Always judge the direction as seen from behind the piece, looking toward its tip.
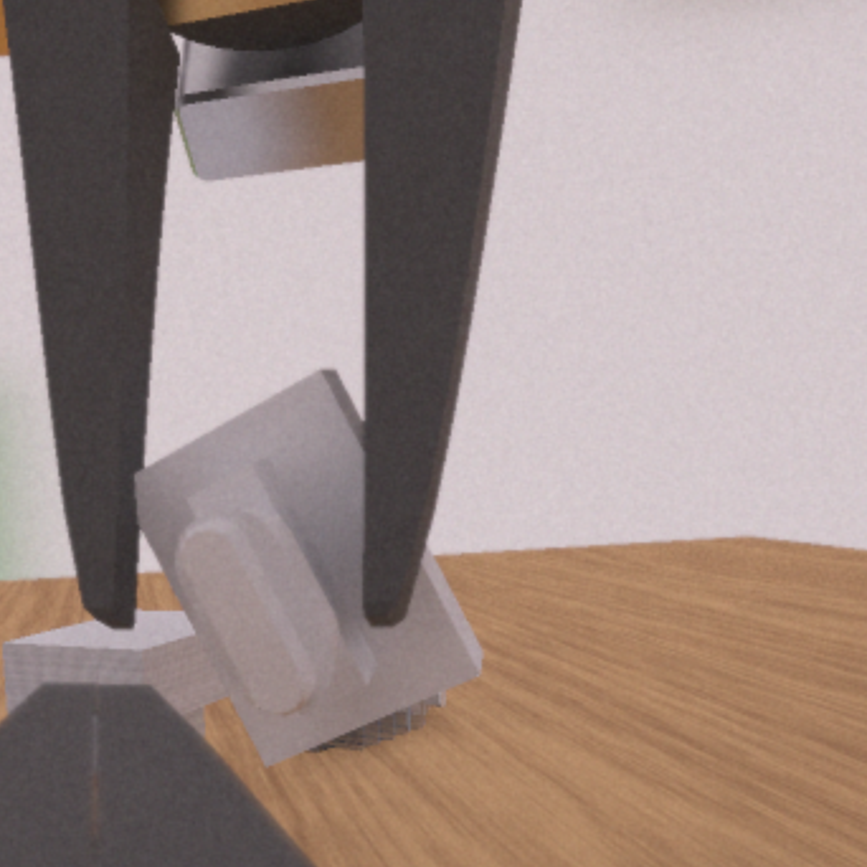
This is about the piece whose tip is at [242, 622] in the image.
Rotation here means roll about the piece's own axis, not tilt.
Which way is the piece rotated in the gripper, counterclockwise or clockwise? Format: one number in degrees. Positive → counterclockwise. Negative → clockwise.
-25
